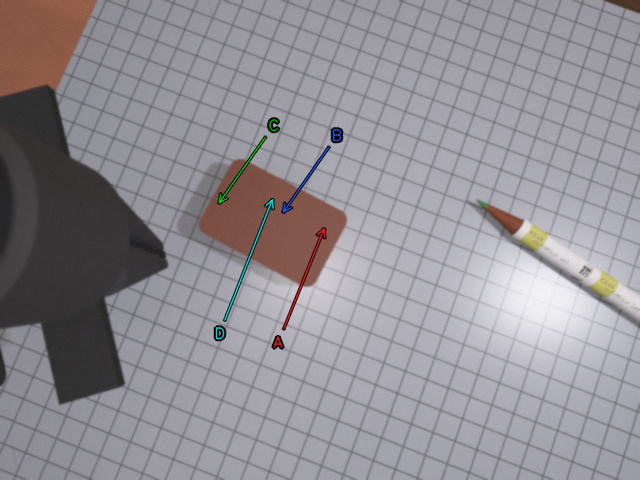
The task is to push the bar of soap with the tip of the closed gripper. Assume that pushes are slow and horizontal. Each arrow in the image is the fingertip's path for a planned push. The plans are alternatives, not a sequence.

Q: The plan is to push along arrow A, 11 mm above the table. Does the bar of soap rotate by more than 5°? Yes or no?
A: Yes

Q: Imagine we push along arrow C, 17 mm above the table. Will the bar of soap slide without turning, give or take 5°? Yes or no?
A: No

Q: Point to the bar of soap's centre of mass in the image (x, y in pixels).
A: (274, 224)
